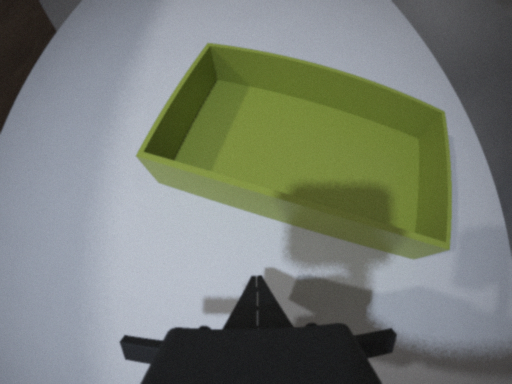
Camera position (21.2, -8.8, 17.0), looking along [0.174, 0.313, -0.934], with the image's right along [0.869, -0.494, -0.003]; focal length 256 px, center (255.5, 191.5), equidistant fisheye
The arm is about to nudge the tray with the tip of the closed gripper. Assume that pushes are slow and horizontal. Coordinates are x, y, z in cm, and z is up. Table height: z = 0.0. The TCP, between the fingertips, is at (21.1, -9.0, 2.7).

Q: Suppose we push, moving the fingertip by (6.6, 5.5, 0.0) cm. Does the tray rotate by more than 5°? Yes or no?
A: No
